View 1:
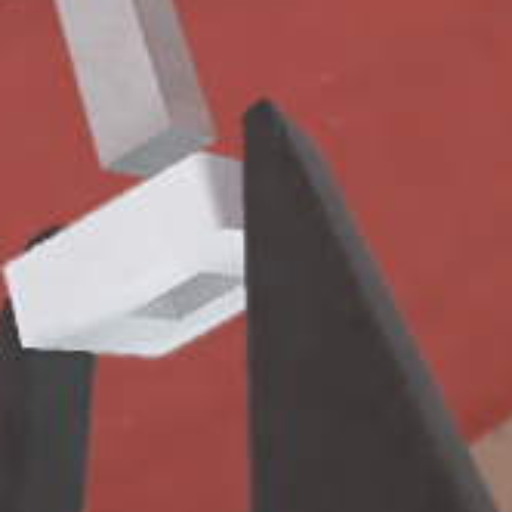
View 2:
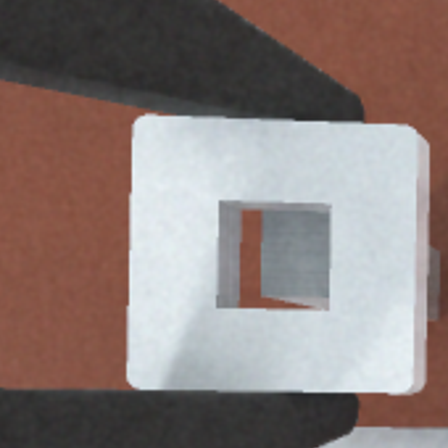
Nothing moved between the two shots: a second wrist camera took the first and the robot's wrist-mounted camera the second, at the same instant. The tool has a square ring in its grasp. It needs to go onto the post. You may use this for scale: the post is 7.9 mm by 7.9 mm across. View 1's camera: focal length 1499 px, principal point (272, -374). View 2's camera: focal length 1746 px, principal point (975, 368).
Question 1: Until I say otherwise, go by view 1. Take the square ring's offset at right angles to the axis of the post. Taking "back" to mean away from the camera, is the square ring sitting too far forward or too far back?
too far back
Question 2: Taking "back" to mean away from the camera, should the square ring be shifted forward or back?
forward
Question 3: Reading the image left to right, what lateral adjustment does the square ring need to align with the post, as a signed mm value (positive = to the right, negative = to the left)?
+1 mm
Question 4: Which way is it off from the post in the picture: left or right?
Left
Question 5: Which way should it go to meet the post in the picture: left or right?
Right
